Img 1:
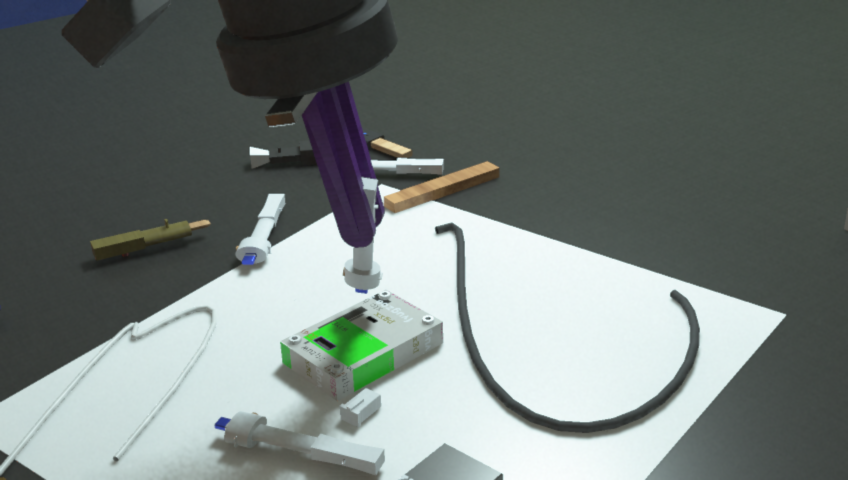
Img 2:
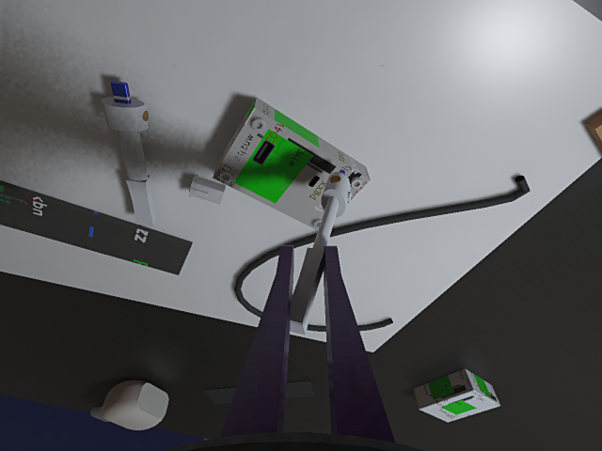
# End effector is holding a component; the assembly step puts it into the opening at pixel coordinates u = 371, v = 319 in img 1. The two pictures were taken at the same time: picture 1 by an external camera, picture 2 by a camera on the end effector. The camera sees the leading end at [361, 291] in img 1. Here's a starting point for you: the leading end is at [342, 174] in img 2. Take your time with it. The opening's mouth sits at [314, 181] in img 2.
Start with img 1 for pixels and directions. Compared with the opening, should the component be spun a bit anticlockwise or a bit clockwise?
clockwise
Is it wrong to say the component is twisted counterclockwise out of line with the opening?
No
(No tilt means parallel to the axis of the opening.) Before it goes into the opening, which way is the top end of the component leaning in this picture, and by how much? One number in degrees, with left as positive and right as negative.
-3.8°
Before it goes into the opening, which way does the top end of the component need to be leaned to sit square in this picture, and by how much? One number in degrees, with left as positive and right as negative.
3.8°
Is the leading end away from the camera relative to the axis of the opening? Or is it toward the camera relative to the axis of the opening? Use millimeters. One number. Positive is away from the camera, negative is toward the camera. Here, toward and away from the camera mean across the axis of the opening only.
15.8
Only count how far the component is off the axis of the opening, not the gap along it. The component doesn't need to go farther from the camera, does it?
No, it doesn't.
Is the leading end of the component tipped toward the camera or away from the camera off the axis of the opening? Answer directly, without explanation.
Away
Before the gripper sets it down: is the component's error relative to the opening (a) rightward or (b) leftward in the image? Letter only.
b
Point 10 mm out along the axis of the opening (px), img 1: [370, 303]
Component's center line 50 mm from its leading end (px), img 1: [364, 229]
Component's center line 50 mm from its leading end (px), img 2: [317, 253]
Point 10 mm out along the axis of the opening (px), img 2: [315, 192]
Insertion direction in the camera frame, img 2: [-0.02, -0.66, 0.75]
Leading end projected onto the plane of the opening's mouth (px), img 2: [340, 166]
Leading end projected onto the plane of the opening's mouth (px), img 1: [362, 304]
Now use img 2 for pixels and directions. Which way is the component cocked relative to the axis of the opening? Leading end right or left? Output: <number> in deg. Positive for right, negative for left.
19.8
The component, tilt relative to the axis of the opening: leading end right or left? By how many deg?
Right, 19.8°
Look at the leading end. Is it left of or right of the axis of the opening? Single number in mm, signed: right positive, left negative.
15.2
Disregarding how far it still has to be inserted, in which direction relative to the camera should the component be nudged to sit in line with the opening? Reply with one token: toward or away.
away
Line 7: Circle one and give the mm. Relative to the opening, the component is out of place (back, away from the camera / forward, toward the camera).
Forward, toward the camera, 6.3 mm
